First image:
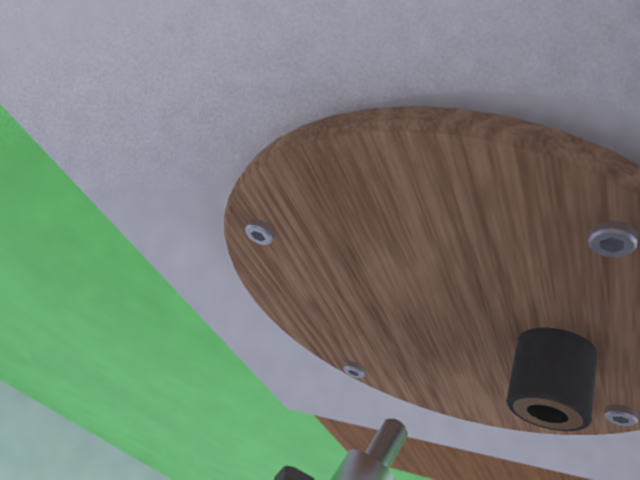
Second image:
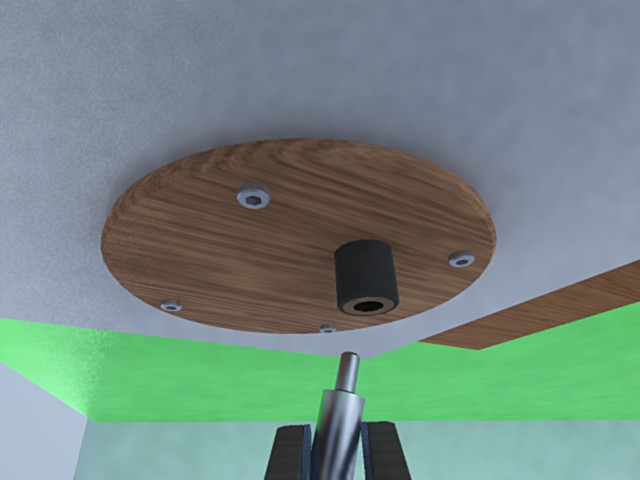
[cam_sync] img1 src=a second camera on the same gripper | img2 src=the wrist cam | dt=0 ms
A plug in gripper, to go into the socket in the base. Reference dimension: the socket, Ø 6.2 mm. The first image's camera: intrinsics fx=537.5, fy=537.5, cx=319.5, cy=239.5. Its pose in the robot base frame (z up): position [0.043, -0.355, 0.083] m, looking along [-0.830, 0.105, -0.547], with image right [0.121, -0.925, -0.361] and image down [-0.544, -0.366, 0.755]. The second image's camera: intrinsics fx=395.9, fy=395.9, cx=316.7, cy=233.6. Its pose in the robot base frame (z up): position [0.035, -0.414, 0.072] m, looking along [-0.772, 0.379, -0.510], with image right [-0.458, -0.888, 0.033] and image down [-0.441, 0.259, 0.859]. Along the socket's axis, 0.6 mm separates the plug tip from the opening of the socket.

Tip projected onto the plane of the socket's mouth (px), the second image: (350, 351)
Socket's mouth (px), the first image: (547, 413)
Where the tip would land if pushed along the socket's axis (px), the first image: (398, 421)
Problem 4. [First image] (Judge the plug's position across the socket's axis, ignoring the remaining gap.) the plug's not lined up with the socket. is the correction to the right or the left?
to the right
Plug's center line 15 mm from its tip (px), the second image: (341, 411)
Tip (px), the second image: (351, 353)
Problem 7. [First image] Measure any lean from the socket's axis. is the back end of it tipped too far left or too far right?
left
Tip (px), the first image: (397, 424)
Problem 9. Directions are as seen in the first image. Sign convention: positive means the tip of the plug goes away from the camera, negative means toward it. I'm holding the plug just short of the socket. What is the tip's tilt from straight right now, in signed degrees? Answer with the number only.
9
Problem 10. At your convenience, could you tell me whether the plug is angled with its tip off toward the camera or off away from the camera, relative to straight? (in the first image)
Away
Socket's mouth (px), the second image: (368, 306)
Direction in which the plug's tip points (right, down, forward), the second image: [0.21, -0.85, 0.48]
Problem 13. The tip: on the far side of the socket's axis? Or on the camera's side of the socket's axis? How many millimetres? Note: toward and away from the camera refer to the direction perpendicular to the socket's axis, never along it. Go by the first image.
25.4 mm to the far side
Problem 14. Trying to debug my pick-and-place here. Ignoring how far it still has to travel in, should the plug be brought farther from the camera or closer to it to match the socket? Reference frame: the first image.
Closer
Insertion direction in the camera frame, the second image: [-0.03, -0.86, 0.51]
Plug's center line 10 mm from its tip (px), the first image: (374, 465)
